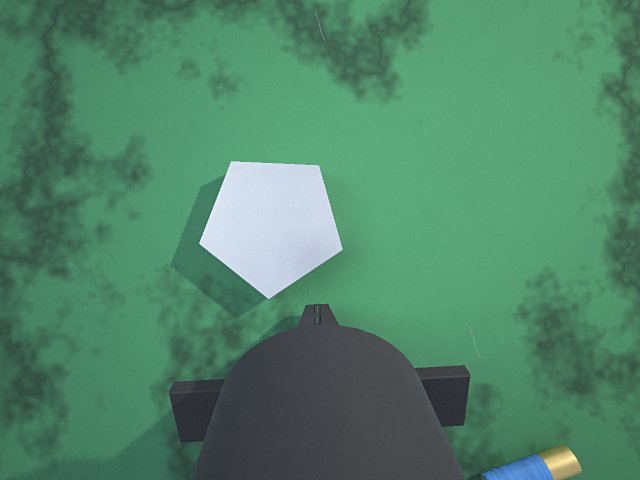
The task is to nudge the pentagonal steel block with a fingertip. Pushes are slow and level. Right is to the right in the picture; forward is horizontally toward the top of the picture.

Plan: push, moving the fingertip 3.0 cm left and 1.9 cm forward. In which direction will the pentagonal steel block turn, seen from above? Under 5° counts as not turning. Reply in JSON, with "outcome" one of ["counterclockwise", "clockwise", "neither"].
{"outcome": "clockwise"}
